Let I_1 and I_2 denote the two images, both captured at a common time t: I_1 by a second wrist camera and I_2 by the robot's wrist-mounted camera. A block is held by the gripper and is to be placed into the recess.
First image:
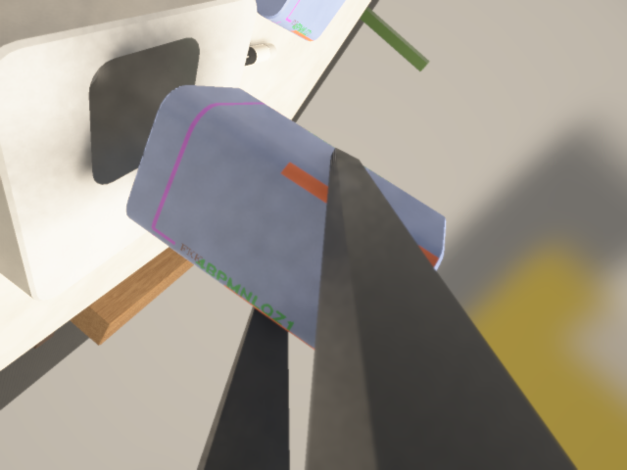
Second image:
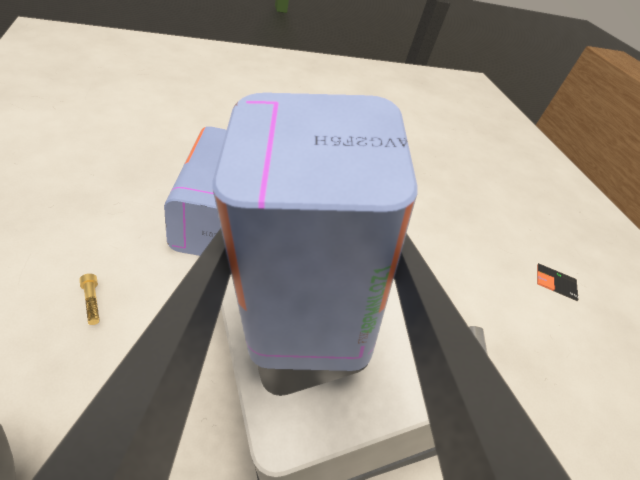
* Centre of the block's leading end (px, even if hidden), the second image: (311, 314)
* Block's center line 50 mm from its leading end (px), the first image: (307, 229)

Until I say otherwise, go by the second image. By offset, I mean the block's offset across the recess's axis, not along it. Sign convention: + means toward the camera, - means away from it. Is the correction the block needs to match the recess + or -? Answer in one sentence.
The correction is -.
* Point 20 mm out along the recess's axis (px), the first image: (192, 142)

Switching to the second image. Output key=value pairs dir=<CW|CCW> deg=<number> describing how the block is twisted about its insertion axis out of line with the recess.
dir=CW deg=19

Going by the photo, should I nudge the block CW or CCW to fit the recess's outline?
Nudge it 19° CCW.
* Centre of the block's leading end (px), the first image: (188, 149)
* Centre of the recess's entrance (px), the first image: (148, 112)
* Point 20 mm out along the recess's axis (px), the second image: (305, 309)
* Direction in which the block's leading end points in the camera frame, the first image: [-0.83, -0.55, 0.13]

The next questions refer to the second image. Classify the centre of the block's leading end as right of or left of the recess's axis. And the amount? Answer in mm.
Right, 2.3 mm

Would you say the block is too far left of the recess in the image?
No
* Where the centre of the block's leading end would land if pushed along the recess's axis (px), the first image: (141, 118)
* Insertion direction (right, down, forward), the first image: [-0.83, -0.55, 0.13]
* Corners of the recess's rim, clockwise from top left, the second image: (241, 302), (337, 277), (376, 366), (265, 401)
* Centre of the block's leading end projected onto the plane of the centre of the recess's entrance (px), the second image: (310, 338)
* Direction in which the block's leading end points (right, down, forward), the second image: [-0.02, 0.67, 0.74]

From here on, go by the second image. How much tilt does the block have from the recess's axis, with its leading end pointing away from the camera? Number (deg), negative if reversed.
0
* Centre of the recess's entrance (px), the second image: (305, 332)
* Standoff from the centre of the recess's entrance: 20.8 mm
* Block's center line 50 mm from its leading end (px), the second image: (313, 234)
